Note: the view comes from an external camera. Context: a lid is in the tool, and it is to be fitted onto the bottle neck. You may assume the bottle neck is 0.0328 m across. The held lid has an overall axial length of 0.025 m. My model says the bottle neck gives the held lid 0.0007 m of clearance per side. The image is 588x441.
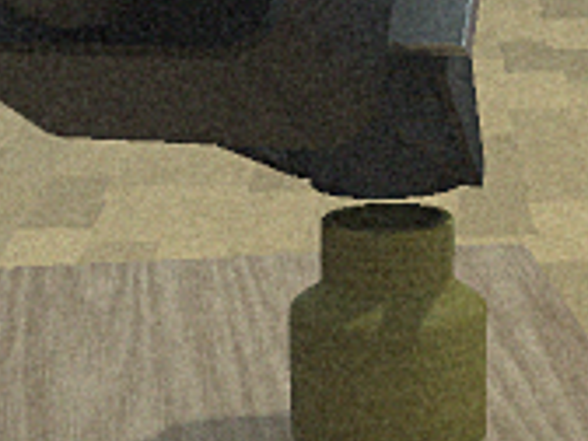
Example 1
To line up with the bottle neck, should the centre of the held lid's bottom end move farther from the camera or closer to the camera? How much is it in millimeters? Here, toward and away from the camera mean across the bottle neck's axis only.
Hard to tell from this view: probably between 5 mm closer and 10 mm farther. I'd look again from closer, or from another side.
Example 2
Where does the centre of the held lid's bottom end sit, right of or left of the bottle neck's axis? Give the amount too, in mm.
0 mm
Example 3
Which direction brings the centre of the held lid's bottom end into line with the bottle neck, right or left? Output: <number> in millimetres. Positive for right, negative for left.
0
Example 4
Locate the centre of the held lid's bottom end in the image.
(386, 182)
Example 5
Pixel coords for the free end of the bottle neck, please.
(386, 216)
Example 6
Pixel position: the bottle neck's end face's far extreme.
(386, 202)
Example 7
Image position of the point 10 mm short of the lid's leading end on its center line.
(386, 141)
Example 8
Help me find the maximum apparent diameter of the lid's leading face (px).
153 px
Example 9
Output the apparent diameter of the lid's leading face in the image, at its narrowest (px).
33 px
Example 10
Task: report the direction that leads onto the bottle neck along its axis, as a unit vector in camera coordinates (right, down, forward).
[0.04, 0.92, 0.39]
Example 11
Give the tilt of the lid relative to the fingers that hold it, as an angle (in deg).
63°
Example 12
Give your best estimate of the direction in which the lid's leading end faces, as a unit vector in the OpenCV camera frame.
[0.04, 0.92, 0.39]
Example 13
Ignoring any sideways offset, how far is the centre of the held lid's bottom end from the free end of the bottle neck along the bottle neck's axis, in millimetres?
8 mm
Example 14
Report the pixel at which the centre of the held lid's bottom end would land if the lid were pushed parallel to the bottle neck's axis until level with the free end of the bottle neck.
(386, 217)
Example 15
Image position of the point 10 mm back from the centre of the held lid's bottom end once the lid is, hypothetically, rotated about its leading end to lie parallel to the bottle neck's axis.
(385, 141)
